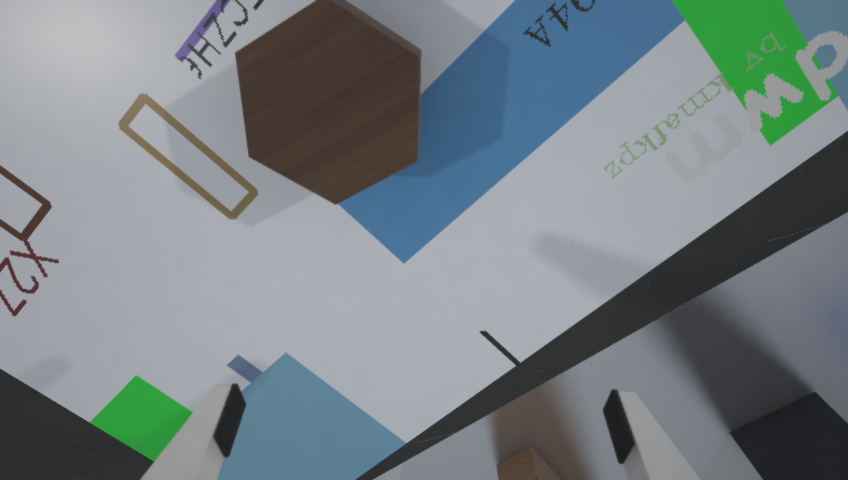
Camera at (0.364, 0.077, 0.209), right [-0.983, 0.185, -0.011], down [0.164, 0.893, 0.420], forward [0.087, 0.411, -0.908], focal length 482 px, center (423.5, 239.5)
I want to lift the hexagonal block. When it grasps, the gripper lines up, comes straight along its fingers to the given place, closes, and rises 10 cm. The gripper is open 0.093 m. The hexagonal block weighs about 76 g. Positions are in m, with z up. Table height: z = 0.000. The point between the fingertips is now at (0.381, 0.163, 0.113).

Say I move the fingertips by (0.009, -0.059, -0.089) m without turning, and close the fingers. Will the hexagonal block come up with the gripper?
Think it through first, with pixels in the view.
Open fingertips: (250, 109) and (498, 112)
Their height above the table: 0.025 m
Way in: clear.
The fingers overlap it by 0.018 m from their tips.
Width at the pads: 0.060 m
Once gripped, the pads press on it head-on.
Weight: about 76 g
Center of mass: (340, 100)
The pads can hold that.
Answer: Yes
